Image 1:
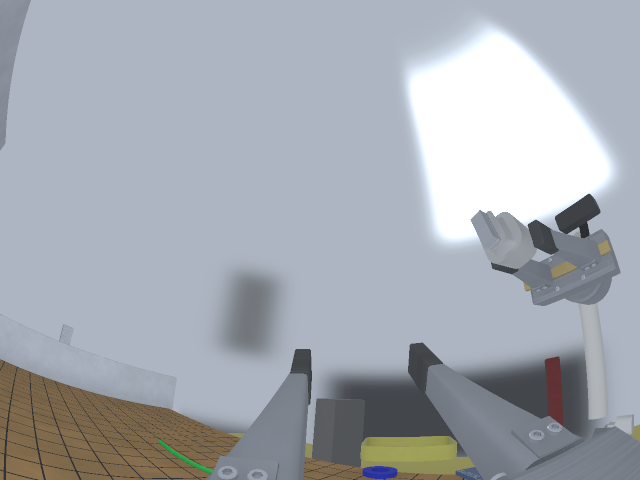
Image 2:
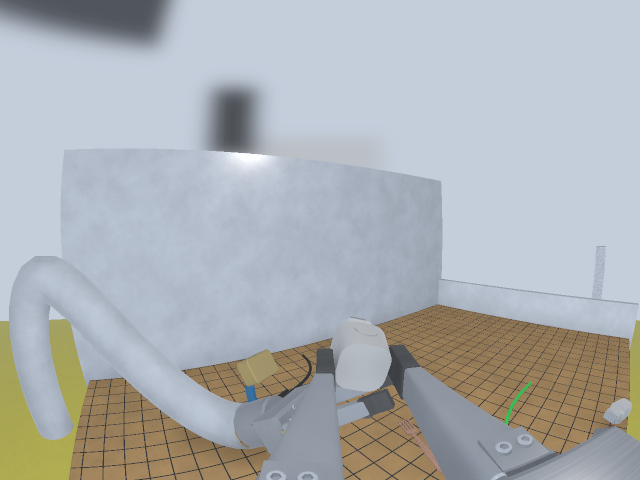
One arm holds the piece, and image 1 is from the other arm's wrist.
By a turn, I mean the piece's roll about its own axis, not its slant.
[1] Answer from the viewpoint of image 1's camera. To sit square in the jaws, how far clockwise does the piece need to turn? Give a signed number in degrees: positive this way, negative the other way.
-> 14

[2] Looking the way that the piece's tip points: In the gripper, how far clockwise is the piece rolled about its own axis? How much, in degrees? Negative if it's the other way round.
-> 14

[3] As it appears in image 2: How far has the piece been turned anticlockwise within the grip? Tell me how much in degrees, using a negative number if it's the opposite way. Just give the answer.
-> -14

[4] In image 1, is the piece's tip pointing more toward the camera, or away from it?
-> Toward

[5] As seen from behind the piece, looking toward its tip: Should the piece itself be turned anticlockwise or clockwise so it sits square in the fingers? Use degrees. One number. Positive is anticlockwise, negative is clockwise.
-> 14
